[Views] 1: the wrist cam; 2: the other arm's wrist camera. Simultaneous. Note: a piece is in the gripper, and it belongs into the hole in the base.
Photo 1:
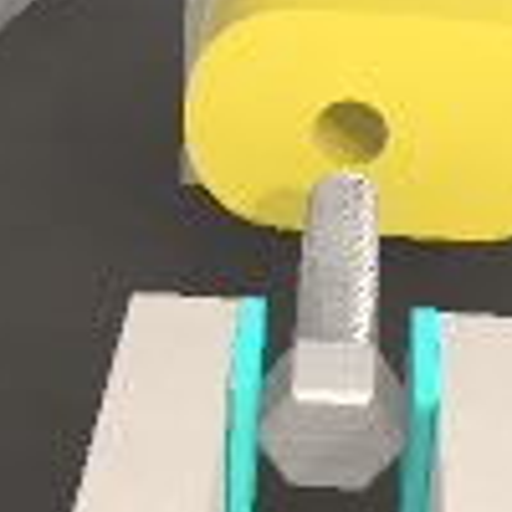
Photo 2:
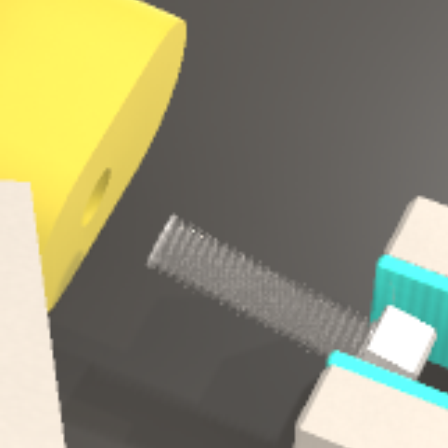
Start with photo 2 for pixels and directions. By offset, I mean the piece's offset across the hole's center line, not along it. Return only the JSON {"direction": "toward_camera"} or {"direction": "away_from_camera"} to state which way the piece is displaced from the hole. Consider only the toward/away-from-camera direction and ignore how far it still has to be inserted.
{"direction": "away_from_camera"}
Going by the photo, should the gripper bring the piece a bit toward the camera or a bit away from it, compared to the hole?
A bit toward the camera, 2.1 mm.
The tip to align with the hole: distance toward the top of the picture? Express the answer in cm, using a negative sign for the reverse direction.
0.16
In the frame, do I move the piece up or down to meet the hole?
up
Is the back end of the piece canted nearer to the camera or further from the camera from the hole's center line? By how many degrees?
5.2 deg further
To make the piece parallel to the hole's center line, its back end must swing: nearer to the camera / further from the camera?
Nearer
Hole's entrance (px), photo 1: (350, 133)
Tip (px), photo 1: (343, 198)
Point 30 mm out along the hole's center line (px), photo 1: (340, 286)
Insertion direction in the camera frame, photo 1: [-0.02, -0.62, 0.79]
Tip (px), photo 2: (159, 239)
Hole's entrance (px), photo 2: (96, 197)
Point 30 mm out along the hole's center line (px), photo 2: (306, 294)
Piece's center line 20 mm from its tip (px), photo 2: (296, 312)
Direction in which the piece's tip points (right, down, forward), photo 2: [-0.87, -0.47, 0.13]
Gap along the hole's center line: 0.96 cm
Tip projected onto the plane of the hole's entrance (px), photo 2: (93, 209)
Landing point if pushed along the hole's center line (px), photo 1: (346, 153)
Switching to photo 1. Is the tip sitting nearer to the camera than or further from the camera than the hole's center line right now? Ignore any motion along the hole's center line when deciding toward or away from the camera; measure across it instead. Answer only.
Further
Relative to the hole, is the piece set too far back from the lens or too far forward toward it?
Too far back from the lens, 2.6 mm.
